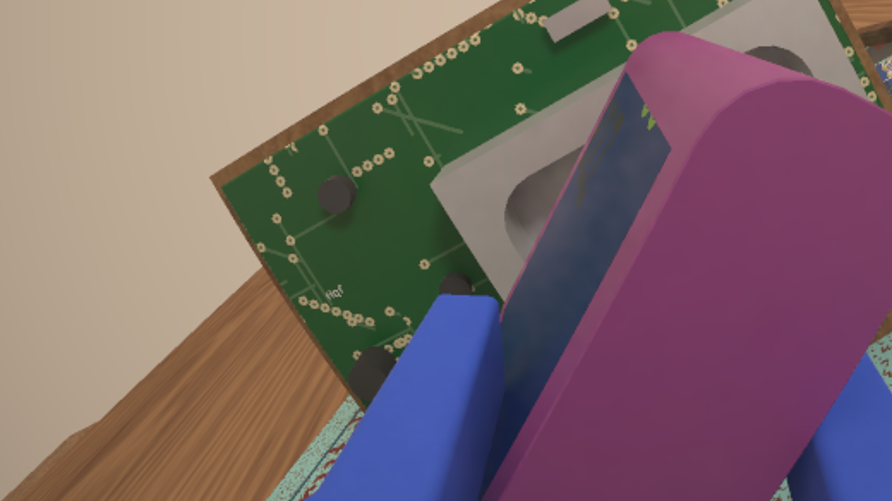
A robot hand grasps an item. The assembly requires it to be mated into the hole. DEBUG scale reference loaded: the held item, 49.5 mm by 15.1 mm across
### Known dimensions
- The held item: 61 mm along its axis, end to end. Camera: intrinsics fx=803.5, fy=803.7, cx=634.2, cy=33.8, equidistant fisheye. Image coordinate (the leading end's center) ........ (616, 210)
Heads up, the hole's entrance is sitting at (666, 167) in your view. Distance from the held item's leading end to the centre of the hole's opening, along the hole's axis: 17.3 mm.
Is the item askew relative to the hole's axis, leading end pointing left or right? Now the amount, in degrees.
0°
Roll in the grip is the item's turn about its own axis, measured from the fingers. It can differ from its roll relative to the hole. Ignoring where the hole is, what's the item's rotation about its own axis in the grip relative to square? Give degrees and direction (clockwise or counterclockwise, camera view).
27° clockwise
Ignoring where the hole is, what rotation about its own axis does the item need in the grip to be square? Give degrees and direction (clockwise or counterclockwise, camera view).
27° counterclockwise
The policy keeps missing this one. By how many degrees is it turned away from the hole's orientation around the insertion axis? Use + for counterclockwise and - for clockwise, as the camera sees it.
33°
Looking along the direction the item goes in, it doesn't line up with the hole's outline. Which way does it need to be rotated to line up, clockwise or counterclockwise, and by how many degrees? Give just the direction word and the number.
clockwise 33
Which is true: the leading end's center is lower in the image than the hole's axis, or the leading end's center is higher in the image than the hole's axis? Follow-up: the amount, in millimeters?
1.9 mm lower
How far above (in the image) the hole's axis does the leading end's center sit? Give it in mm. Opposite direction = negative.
-1.9
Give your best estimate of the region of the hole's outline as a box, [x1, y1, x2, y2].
[504, 46, 825, 282]
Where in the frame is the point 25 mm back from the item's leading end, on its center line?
(626, 274)
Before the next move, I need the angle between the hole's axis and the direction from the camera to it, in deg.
14
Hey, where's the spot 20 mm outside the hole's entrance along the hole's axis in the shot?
(682, 200)
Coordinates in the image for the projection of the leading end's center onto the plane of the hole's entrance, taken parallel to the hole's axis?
(611, 180)
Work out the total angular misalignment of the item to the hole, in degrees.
0
